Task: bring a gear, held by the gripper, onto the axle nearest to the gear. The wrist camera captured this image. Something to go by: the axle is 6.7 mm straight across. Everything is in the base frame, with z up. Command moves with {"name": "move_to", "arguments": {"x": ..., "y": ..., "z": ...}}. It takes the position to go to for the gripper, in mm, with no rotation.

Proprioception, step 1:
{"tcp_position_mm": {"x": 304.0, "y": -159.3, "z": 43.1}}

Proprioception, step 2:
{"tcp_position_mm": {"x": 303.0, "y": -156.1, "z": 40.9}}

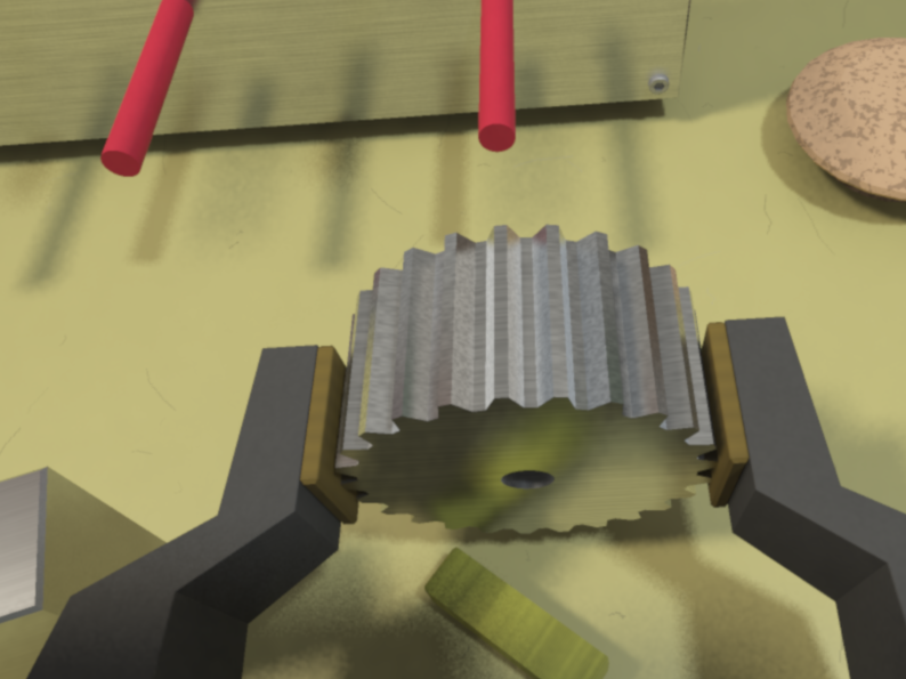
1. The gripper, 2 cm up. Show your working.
Now at {"x": 303.0, "y": -156.1, "z": 40.9}
Move by {"x": 0.0, "y": 0.0, "z": 20.0}
x: 303.0 + 0.0 = 303.0
y: -156.1 + 0.0 = -156.1
z: 40.9 + 20.0 = 60.9
So: {"name": "move_to", "arguments": {"x": 303.0, "y": -156.1, "z": 60.9}}
